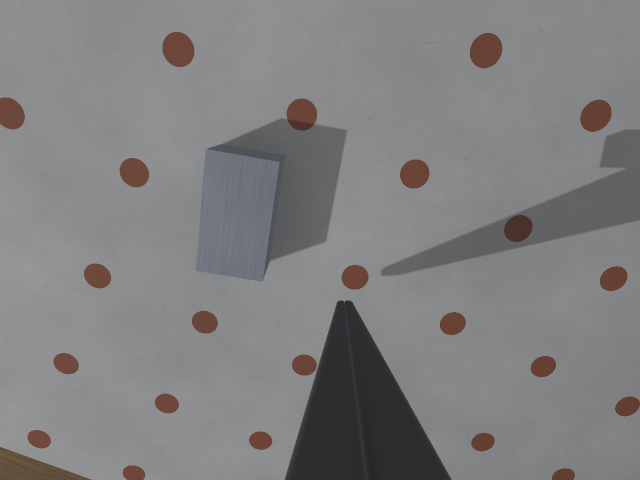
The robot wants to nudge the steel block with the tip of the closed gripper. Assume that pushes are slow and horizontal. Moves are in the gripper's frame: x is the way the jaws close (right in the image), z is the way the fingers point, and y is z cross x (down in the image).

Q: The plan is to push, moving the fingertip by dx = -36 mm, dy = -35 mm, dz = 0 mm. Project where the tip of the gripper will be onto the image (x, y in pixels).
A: [254, 221]

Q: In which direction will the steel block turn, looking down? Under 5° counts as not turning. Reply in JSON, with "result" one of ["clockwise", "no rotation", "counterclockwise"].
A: {"result": "no rotation"}

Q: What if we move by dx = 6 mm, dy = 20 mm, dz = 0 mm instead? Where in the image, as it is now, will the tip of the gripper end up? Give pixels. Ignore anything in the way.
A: [356, 345]

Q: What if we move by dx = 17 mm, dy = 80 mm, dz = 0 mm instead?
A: [374, 455]
